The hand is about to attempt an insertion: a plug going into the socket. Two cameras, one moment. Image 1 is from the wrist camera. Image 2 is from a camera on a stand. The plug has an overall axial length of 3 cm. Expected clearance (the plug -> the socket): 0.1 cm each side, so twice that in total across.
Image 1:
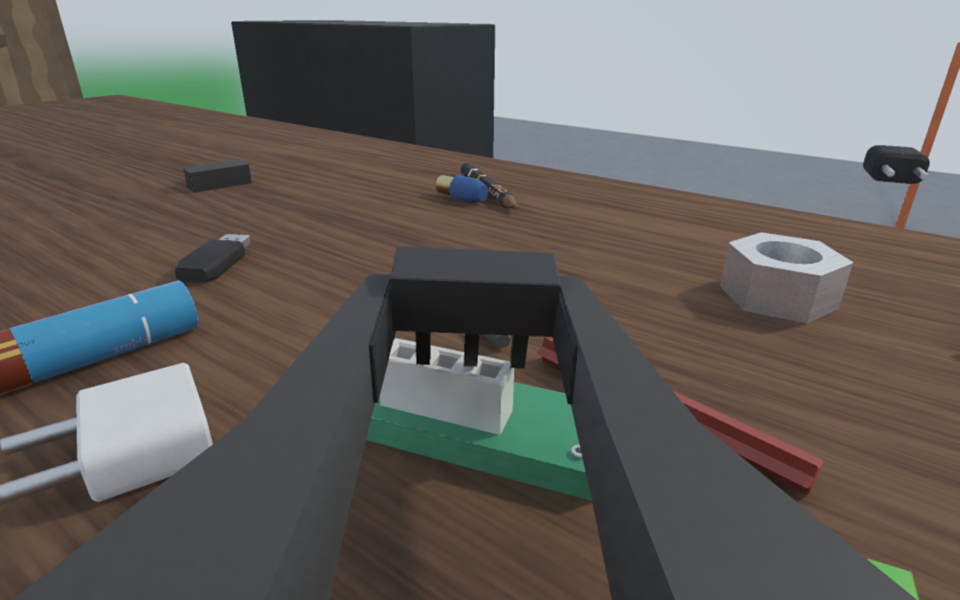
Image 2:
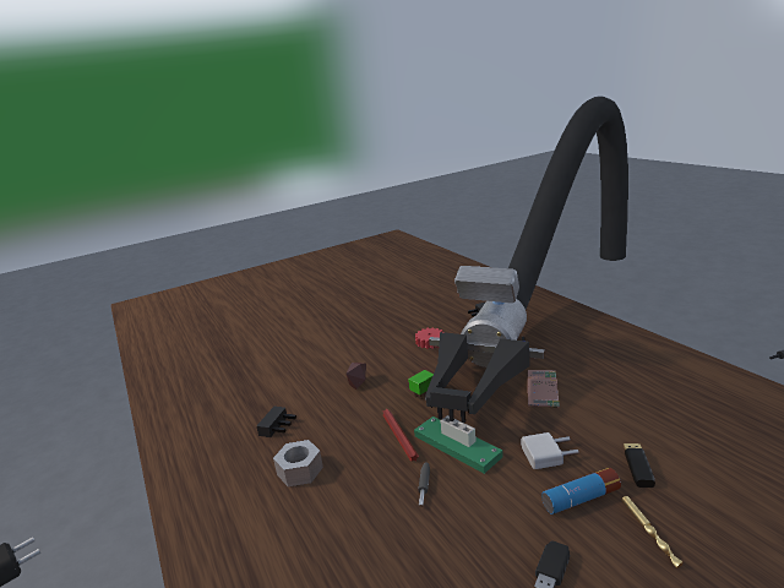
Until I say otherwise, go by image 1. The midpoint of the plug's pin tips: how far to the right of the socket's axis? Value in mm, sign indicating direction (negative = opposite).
6.6
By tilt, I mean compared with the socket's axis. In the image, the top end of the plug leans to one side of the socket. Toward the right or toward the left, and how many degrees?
Toward the right, 2°
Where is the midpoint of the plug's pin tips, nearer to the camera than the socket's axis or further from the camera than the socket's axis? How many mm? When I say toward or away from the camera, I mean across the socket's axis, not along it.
Nearer, 3.0 mm
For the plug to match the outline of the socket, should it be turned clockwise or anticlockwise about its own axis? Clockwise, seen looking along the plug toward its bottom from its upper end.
Clockwise
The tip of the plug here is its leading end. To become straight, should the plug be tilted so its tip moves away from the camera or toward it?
It should be tilted so its tip moves toward the camera.
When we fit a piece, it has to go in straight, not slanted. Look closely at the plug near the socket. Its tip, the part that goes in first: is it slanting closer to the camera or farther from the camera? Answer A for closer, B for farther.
B
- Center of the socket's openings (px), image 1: x=445, y=359
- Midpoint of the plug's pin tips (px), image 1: x=470, y=361
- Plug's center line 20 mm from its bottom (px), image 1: x=473, y=299
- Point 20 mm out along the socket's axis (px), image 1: x=443, y=290
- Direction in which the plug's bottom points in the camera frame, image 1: [-0.05, 0.80, 0.59]
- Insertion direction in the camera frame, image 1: [-0.01, 0.90, 0.44]
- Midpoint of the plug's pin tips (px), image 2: x=451, y=420
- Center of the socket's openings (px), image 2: x=457, y=424
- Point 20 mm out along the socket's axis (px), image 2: x=456, y=406
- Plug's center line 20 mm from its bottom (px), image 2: x=450, y=401
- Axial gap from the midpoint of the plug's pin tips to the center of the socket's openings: 1.1 mm
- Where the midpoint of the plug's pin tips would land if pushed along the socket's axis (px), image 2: x=451, y=421
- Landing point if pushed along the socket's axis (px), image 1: x=470, y=365
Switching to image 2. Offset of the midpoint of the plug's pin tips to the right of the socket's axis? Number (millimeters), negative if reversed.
-5.2
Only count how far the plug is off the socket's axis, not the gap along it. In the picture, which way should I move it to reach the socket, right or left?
right
